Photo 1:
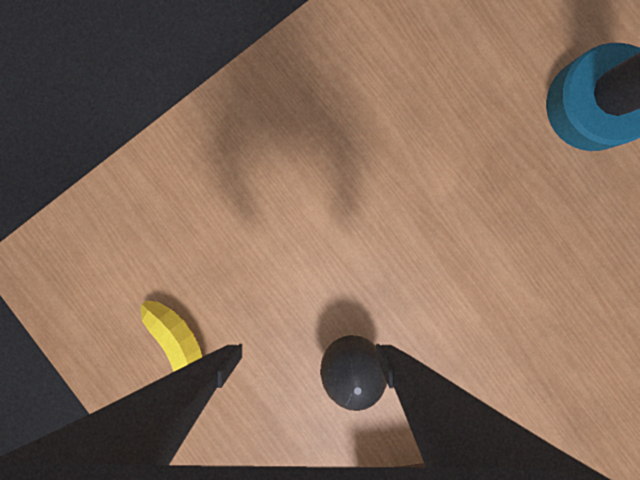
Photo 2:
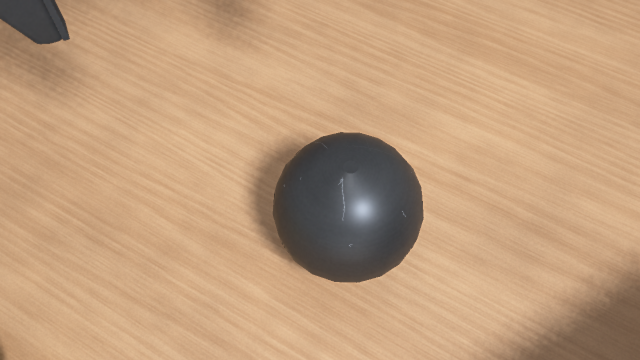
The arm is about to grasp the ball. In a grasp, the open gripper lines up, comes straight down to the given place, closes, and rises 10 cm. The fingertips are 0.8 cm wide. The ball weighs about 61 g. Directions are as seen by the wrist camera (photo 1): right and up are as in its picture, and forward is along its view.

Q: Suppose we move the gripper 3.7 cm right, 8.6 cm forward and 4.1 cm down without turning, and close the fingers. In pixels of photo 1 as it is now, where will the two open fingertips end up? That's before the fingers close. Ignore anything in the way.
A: (311, 354) and (395, 354)

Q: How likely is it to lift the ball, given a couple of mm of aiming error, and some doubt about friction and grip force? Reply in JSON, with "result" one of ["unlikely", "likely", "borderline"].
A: {"result": "likely"}

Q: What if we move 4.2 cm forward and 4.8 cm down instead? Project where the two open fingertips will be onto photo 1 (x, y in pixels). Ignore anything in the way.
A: (259, 390) and (363, 391)

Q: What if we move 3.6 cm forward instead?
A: (258, 328) and (364, 328)

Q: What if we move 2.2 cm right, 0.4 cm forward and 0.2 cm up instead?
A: (281, 343) and (411, 342)

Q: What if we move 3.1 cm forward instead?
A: (256, 331) and (366, 331)
